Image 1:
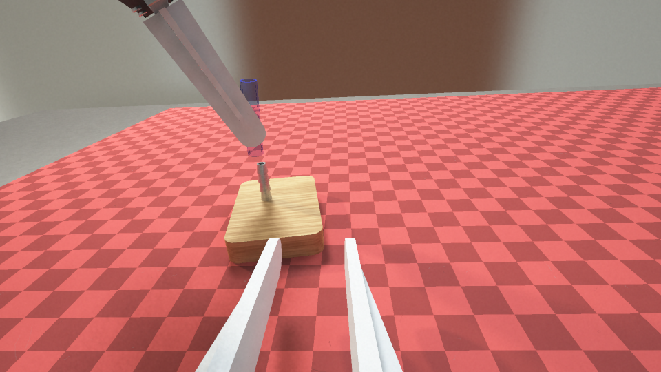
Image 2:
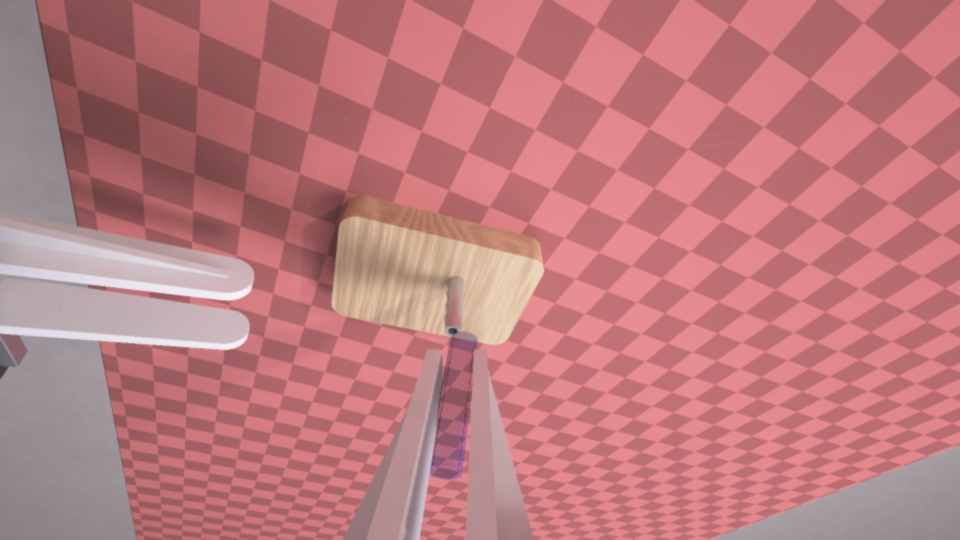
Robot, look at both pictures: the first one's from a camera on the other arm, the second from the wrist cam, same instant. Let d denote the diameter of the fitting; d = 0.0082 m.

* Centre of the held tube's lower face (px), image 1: [255, 154]
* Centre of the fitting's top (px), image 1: [261, 163]
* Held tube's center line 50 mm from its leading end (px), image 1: [248, 81]
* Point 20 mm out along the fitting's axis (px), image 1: [257, 136]
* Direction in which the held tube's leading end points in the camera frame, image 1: [-0.02, 0.87, 0.50]
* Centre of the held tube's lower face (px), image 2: [464, 339]
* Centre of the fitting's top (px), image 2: [452, 331]
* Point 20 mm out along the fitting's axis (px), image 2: [450, 372]
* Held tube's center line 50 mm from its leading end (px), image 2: [444, 470]
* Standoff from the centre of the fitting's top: 5.9 mm
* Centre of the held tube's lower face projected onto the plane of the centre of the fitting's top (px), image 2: [464, 327]
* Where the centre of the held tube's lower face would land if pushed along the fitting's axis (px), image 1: [256, 161]
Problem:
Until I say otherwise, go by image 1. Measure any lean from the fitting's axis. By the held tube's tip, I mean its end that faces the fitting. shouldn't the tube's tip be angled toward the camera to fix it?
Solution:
yes
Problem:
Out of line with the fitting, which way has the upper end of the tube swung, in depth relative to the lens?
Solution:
Toward the lens
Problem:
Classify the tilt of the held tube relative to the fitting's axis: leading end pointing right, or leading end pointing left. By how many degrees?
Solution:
Left, 3°
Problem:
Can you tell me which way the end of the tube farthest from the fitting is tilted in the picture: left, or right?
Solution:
Right
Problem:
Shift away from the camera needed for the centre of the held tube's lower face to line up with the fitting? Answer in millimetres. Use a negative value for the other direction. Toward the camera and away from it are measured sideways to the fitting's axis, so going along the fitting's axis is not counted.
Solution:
-4.4
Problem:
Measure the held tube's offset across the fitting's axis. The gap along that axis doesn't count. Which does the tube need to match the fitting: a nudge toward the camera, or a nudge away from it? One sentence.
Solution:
It needs a nudge toward the camera.
